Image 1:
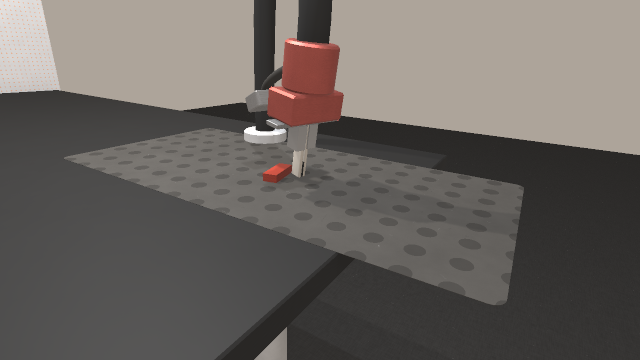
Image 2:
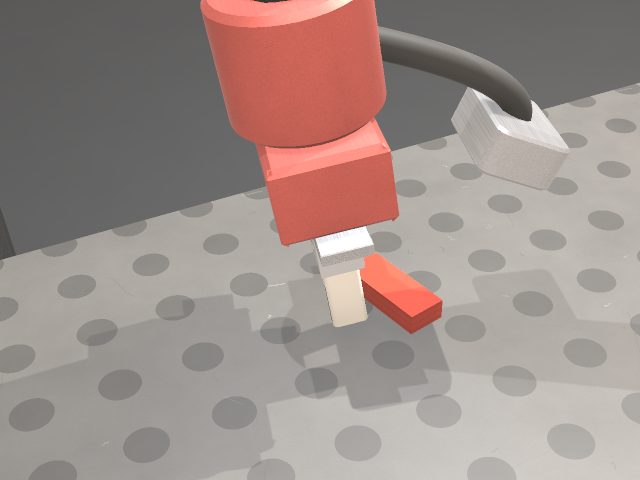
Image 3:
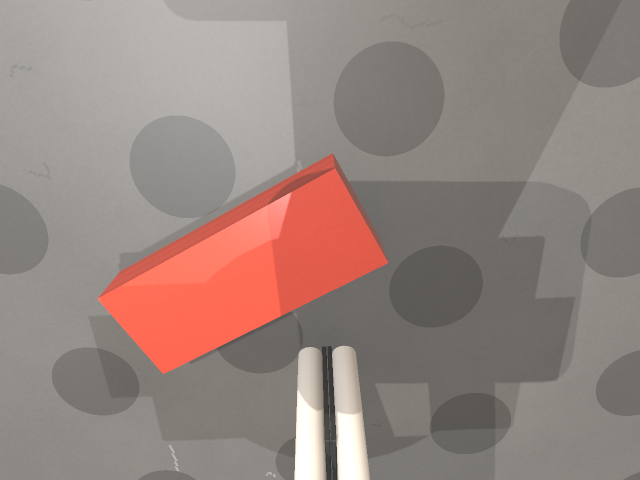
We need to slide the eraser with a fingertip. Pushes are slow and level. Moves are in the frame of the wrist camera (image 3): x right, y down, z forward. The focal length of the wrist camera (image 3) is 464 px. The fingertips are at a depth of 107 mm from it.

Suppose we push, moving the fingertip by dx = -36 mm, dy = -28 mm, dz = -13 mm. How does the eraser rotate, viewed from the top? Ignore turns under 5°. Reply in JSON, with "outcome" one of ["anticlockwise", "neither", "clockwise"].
{"outcome": "clockwise"}

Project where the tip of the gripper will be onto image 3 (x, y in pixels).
(151, 255)

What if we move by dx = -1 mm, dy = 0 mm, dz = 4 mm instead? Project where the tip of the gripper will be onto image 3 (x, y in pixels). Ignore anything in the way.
(322, 369)

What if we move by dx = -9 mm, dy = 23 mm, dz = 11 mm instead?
(290, 454)

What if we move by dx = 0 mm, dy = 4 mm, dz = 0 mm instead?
(327, 393)
